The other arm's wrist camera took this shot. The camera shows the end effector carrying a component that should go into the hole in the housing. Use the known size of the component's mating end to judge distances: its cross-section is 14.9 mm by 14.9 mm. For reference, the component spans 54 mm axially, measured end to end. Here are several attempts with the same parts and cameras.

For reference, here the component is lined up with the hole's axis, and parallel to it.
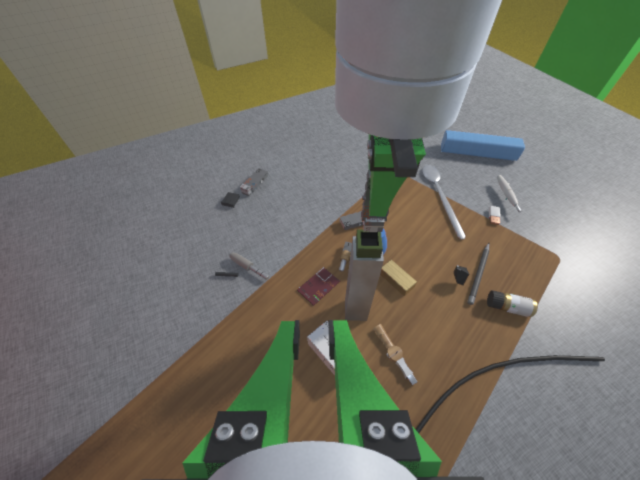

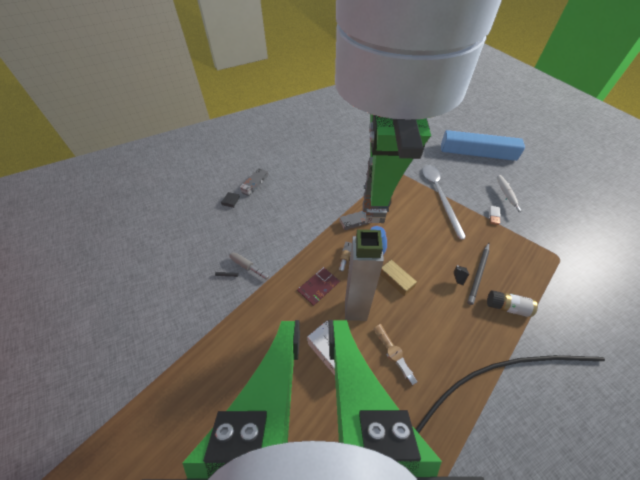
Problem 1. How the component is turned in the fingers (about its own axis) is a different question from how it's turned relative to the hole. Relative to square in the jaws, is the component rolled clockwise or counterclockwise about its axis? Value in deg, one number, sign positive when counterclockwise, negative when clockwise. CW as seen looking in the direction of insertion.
0

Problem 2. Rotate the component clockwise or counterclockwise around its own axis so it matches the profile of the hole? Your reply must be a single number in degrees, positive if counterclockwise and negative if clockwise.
0

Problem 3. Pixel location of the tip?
(374, 216)

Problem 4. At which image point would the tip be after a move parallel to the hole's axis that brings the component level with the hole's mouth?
(369, 238)

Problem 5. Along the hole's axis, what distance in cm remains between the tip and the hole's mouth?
2.9 cm
